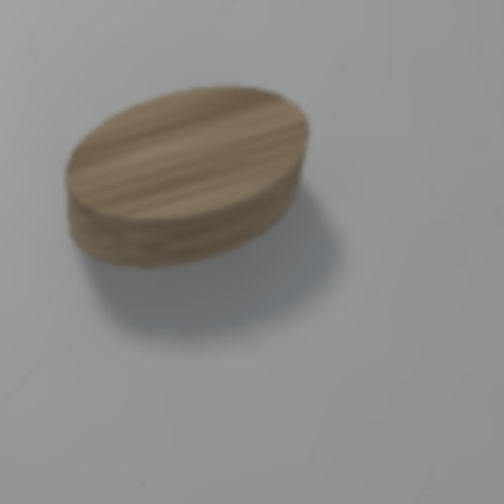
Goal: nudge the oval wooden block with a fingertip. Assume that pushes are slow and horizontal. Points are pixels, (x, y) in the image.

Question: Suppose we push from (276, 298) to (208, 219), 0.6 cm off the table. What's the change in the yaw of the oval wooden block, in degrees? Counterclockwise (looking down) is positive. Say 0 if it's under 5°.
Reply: 0
